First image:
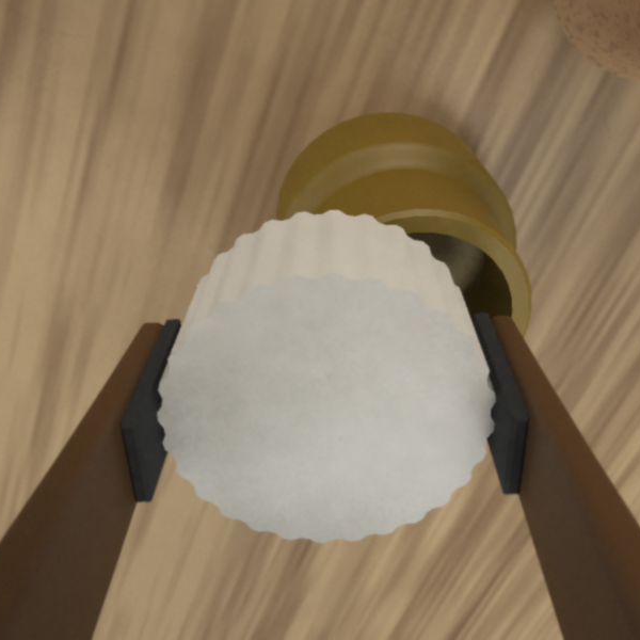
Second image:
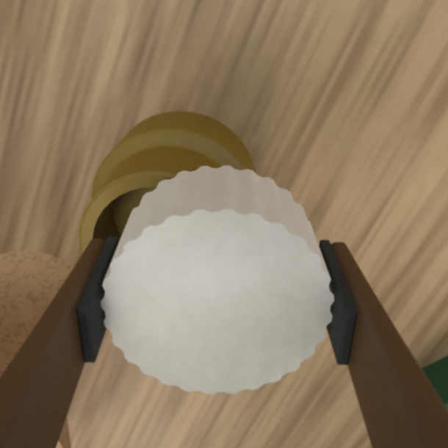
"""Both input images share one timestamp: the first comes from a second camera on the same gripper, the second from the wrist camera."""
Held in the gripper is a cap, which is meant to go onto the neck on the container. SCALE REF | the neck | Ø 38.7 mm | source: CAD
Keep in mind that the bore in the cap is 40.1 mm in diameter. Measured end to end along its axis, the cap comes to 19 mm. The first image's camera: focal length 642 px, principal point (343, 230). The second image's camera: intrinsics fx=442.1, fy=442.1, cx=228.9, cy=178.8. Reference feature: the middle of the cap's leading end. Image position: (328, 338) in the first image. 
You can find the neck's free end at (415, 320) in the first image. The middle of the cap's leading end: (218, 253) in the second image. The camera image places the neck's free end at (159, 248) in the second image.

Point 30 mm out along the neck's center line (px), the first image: (457, 460)
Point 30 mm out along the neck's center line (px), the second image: (126, 339)
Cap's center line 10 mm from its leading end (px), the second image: (218, 280)
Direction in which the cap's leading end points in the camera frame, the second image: [-0.01, -0.41, 0.91]
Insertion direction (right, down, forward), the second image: [0.04, -0.38, 0.92]
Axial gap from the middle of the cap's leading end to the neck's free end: 2 mm
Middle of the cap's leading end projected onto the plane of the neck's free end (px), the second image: (219, 248)
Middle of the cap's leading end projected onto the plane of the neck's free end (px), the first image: (327, 329)
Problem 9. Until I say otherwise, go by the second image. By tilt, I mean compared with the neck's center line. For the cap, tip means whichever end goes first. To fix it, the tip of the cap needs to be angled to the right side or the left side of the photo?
It needs to be angled to the right side.
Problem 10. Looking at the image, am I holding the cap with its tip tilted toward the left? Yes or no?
Yes
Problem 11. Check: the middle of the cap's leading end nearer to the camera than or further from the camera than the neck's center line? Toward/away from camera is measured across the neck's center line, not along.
Nearer
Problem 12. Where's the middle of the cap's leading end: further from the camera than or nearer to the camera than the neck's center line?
Nearer
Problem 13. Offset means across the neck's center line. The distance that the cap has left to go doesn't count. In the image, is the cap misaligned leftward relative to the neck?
No
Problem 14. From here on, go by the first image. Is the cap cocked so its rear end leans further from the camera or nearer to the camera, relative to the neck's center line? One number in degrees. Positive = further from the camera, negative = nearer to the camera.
-2
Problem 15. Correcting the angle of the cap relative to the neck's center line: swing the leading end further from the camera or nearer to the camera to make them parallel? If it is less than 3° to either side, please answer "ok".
ok
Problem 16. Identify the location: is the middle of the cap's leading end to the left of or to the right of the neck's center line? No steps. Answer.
Left
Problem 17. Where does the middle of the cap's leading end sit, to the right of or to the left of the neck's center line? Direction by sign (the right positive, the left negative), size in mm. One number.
-14
